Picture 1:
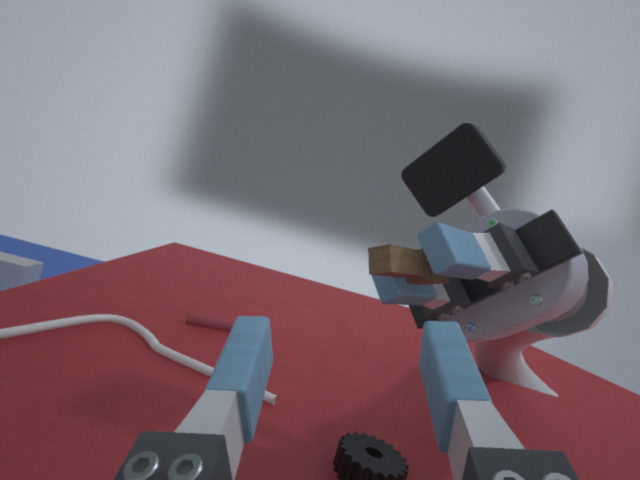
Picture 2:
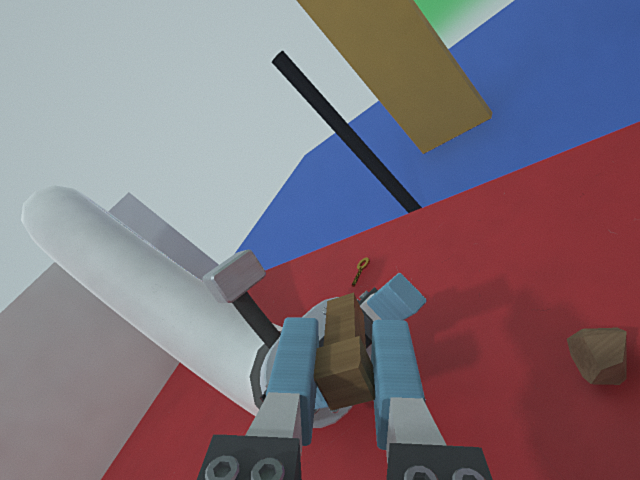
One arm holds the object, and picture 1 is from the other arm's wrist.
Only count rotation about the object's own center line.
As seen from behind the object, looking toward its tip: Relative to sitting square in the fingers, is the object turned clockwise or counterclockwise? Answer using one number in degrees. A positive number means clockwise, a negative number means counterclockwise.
-22
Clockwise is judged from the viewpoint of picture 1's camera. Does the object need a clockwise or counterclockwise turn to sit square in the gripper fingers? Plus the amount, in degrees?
Counterclockwise, 22°
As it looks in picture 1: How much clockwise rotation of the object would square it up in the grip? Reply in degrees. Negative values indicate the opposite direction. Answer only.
-22
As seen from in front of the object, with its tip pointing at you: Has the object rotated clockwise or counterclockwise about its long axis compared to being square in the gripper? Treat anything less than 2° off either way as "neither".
Clockwise
